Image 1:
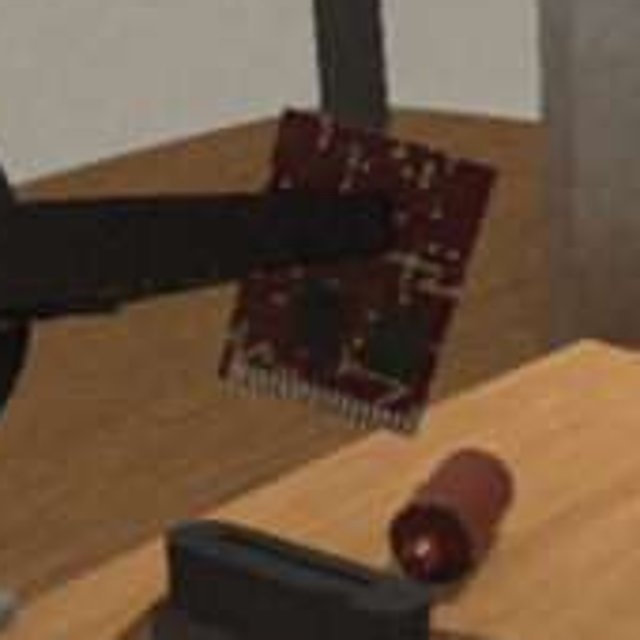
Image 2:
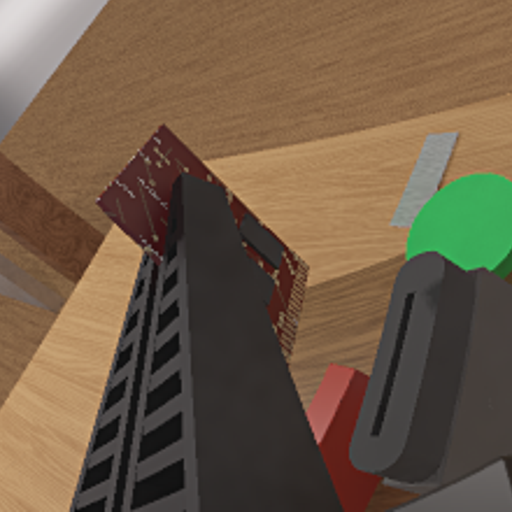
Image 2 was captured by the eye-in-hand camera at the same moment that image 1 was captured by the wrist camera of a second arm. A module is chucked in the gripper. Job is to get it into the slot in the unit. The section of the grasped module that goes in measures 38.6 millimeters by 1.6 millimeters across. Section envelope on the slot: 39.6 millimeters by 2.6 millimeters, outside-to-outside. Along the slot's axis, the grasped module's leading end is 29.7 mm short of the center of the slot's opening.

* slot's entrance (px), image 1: (292, 558)
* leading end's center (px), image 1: (315, 406)
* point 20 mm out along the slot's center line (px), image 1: (295, 458)
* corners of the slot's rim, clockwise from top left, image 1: (214, 535), (223, 532), (377, 583), (368, 587)
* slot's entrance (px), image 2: (394, 361)
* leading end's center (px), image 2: (298, 315)
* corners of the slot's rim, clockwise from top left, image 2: (407, 293), (414, 291), (378, 435), (370, 435)
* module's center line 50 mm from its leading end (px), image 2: (141, 167)
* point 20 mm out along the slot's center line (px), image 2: (339, 333)
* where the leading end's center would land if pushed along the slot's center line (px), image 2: (382, 359)
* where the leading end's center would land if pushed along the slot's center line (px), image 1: (311, 553)

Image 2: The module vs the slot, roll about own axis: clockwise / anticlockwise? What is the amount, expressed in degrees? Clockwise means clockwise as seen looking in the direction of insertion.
anticlockwise, 27 degrees

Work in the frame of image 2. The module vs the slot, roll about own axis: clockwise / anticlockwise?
anticlockwise

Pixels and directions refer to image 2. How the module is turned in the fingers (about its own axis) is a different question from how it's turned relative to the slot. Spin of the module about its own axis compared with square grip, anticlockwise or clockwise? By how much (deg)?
anticlockwise, 7 degrees

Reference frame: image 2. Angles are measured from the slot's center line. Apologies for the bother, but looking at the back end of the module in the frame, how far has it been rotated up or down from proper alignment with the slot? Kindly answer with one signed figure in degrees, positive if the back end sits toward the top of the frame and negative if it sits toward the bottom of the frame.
+11°

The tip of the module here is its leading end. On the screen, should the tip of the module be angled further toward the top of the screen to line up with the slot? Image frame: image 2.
Yes

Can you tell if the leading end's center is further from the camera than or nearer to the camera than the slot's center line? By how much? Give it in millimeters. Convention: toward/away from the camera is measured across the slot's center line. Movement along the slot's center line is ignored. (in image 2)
further, 4.4 mm

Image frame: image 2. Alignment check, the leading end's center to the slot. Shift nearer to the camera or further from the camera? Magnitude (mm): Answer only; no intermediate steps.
nearer, 4.4 mm

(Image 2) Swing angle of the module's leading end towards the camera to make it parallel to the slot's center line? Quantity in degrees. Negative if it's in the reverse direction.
-8

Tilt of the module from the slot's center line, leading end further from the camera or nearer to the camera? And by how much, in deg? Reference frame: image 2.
nearer, 8 degrees
